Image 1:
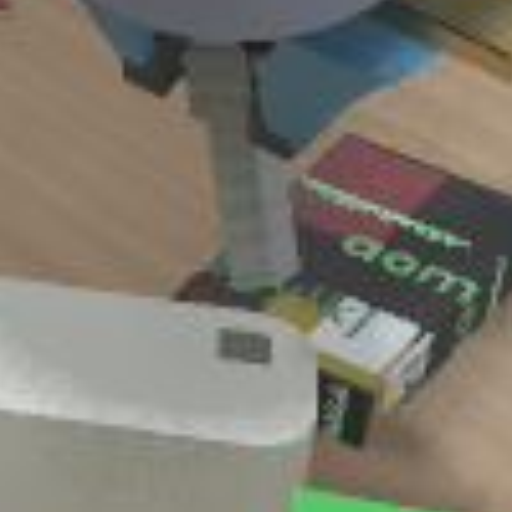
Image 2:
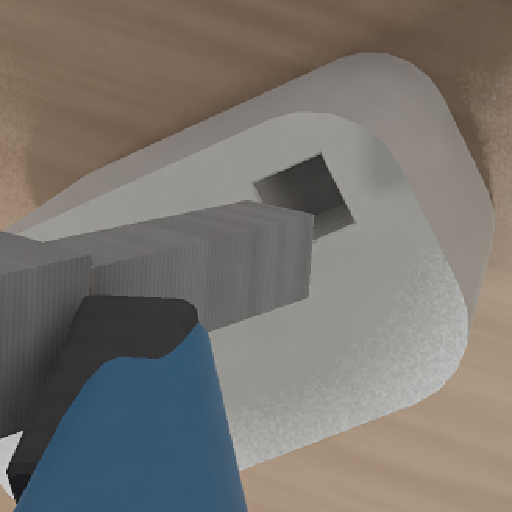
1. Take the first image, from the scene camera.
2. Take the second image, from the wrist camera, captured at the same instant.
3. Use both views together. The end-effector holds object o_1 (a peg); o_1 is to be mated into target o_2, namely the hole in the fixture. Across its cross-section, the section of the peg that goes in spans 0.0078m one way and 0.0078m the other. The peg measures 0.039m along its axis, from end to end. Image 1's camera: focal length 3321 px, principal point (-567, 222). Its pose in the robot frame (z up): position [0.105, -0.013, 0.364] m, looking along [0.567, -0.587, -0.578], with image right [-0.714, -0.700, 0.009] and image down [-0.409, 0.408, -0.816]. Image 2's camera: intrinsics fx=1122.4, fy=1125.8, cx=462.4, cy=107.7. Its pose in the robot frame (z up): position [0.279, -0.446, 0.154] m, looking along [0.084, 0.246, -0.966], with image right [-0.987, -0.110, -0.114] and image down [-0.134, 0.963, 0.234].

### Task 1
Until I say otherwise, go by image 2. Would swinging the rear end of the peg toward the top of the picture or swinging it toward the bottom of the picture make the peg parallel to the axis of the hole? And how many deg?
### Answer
8° down
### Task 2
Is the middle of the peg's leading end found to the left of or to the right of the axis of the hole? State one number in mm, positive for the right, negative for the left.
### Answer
1.1
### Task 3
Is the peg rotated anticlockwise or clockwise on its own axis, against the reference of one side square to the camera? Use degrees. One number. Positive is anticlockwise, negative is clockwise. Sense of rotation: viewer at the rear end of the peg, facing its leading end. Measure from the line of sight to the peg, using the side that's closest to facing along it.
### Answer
-23
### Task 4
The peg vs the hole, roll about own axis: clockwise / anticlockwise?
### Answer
Clockwise
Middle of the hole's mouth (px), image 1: (245, 345)
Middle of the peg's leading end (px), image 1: (265, 277)
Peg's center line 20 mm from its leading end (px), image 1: (247, 156)
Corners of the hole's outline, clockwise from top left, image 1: (220, 327), (272, 334), (271, 365), (218, 357)
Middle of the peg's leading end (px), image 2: (277, 248)
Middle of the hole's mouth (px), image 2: (303, 203)
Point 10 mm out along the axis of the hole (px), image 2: (277, 236)
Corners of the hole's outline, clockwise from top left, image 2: (252, 184), (320, 154), (355, 223), (287, 252)
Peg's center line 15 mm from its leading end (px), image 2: (162, 279)
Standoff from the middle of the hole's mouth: 13.8 mm
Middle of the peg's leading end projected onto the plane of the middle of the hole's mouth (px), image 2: (313, 201)
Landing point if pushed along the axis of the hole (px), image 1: (252, 347)
